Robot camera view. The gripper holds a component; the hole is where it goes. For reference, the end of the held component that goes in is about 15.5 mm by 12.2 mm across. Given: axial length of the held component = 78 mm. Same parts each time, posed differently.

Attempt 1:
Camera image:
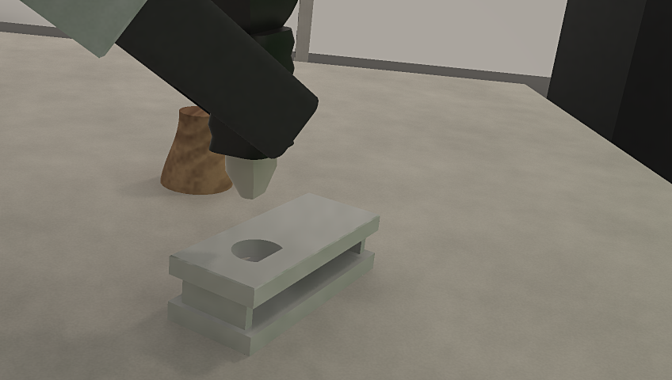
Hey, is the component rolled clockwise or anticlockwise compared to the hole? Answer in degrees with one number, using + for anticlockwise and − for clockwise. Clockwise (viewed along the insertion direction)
4
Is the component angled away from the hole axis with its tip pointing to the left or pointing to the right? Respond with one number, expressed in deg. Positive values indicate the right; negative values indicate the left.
5
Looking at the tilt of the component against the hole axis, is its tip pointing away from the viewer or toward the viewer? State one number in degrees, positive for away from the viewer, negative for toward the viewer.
1

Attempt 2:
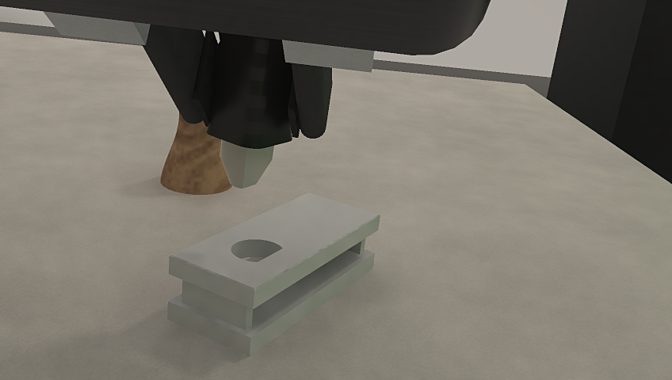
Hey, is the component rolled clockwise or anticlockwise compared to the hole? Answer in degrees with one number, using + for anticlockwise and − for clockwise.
-1
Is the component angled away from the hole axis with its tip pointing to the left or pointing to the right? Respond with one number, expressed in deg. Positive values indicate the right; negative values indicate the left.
-3

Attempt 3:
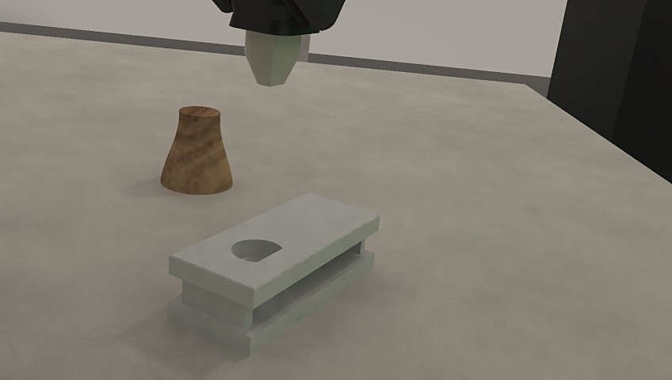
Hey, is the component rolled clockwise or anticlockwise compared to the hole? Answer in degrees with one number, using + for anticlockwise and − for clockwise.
0
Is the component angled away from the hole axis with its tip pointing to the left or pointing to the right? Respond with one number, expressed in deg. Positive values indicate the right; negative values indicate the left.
0
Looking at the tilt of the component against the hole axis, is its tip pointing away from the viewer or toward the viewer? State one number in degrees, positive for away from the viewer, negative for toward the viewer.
0

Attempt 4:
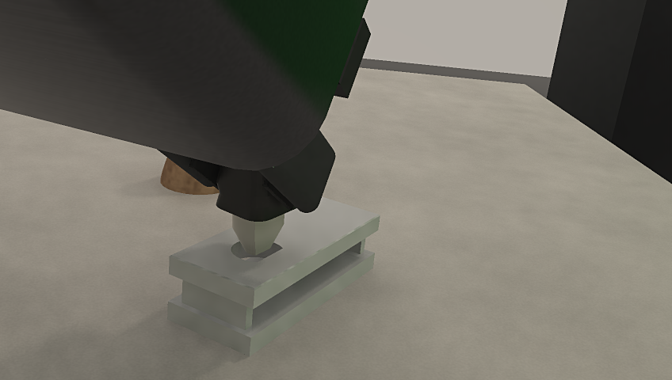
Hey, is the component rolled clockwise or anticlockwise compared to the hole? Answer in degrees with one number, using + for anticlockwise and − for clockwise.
-6
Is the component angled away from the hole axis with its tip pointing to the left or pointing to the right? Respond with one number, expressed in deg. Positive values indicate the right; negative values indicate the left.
2
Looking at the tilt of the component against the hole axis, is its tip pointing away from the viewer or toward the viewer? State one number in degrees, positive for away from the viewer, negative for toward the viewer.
2

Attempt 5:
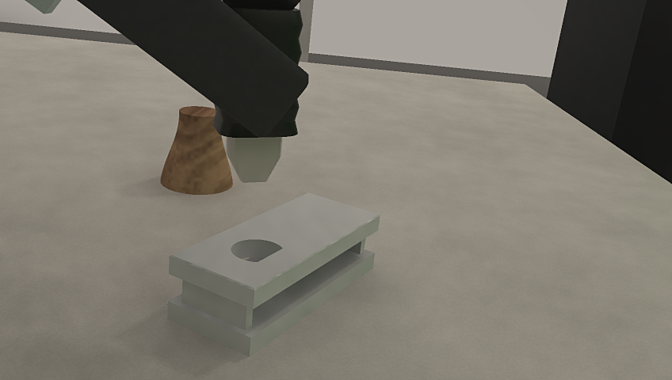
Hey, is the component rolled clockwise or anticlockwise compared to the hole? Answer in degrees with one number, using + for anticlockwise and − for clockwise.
-40
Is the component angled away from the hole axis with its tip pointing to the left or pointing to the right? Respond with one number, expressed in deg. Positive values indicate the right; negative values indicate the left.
2
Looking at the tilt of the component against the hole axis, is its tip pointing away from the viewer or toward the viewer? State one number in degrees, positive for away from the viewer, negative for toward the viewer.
-1

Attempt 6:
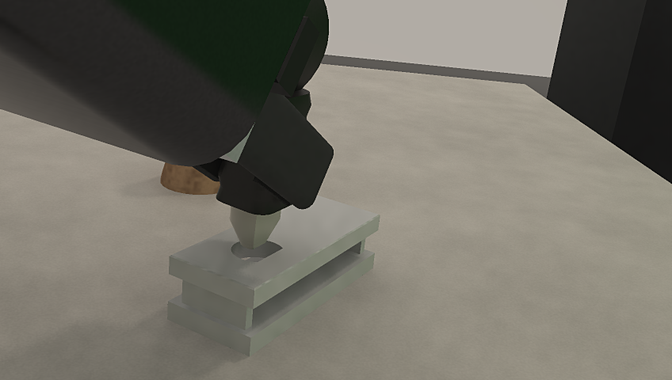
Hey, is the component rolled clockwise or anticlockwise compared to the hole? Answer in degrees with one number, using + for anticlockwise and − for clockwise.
0
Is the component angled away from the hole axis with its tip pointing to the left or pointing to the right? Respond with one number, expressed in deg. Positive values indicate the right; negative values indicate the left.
-2
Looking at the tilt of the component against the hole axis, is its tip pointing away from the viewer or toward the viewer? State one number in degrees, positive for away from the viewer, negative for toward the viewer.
1
